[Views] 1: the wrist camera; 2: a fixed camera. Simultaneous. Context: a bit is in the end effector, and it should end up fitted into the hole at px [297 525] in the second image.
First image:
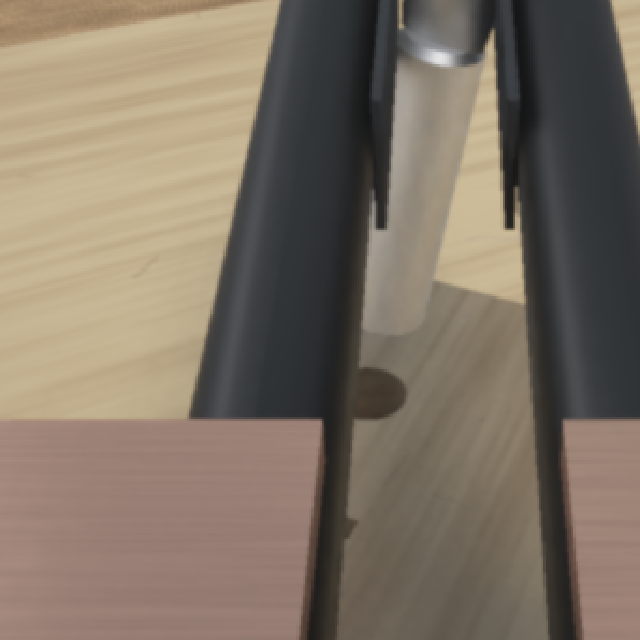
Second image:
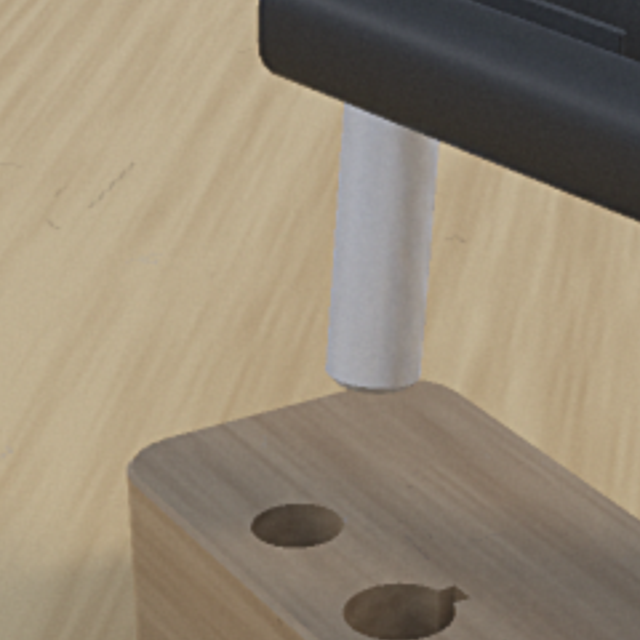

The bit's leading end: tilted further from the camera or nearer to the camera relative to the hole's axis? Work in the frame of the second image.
nearer
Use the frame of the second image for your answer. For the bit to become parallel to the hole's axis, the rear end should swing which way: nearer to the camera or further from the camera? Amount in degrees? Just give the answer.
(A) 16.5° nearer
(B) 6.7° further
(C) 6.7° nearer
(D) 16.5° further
C
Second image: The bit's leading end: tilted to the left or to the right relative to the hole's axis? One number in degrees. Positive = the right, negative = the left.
-5.0
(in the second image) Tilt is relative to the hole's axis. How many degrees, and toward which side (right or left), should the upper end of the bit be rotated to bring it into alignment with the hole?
5.0° to the left
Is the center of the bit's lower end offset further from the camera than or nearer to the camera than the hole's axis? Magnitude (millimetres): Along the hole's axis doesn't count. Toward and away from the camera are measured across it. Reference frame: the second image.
nearer, 5.6 mm
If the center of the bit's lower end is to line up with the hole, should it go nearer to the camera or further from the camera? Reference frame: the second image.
further
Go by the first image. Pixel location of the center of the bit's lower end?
[381, 314]
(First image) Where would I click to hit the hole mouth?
[367, 393]
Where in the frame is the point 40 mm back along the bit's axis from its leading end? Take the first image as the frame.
[442, 35]
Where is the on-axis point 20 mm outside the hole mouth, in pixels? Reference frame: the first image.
[371, 276]
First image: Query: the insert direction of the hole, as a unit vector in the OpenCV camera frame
[-0.05, 0.91, 0.40]
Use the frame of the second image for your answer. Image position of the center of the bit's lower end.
[372, 381]
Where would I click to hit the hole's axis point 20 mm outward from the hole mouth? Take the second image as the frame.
[292, 375]
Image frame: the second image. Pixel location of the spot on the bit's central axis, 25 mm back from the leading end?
[388, 171]
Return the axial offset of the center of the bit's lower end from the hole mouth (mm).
21.7 mm
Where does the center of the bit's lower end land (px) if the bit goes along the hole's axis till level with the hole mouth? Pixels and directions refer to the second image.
[375, 546]
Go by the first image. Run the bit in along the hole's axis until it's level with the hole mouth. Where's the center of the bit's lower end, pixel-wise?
[376, 446]
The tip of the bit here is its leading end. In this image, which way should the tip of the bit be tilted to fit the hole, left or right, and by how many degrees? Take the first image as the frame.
Right, 8.3 degrees
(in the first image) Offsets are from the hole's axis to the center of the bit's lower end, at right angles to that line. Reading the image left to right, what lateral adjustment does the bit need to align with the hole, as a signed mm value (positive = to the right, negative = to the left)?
-1.5 mm
